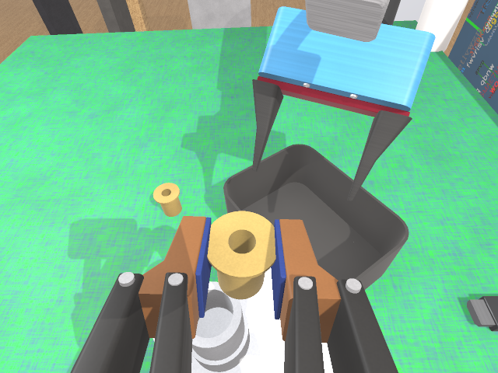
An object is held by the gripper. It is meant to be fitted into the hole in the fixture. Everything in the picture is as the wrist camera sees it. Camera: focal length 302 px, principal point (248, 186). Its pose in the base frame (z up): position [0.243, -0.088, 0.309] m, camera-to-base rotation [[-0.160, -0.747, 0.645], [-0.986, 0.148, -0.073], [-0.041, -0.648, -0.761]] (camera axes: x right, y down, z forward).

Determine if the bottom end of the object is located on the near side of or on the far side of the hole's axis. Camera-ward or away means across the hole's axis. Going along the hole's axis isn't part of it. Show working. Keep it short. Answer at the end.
Lower end at (240, 276), hole at (209, 312)
Gap along the axis ≈ 10.0 mm
Pushed straight in, it lands at (242, 284)
Its miss has a component of 16.2 px to the far side
Scale that way ≈ 2.01 px/mm
Offset = 16.2 / 2.01 = 8.1 mm
Answer: Far side
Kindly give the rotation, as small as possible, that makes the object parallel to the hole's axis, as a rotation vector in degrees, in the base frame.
[-4, 0, 0]
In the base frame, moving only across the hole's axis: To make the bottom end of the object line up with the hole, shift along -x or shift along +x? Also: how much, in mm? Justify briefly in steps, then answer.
Move right ≈ -18.5 mm, along [0.14, -0.99, 0.00]
Move to the far side ≈ -8.1 mm, along [0.99, 0.14, 0.00]
x: -18.5 × 0.14 + -8.1 × 0.99 = -10.6 mm
Answer: 10.6 mm -x
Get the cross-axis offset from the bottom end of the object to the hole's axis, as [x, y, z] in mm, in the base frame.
[-10.7, 17.2, 0.0]
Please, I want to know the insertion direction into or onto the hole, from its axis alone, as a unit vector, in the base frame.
[0.00, 0.00, -1.00]
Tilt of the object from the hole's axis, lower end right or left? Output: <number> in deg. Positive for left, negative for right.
4
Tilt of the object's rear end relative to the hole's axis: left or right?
Right
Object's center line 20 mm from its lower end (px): (241, 256)
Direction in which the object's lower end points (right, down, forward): [-0.03, 0.65, 0.76]
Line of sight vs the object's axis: 24°
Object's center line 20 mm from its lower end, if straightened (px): (238, 256)
